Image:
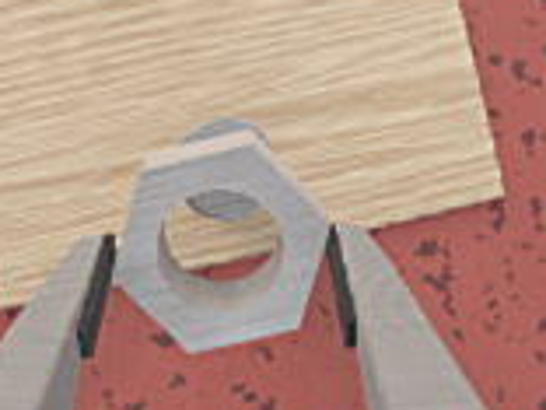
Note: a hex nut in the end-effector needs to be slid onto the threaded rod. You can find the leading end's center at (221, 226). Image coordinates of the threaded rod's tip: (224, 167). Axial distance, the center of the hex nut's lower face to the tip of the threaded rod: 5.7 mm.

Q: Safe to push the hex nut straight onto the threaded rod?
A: No. Tilt the hex nut's tail end 11 deg toward the top of the picture, pivoting on its leading end. Shift the hex nut 10.6 mm toward the top of the picture. Then guide it straight on.
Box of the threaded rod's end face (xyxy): [176, 119, 273, 216]
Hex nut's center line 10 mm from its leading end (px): (220, 240)
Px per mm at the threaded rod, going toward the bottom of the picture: 5.4
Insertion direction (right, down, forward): [-0.02, 0.09, 1.00]
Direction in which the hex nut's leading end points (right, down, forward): [-0.03, -0.11, 0.99]
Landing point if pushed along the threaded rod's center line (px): (222, 225)
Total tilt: 11 deg
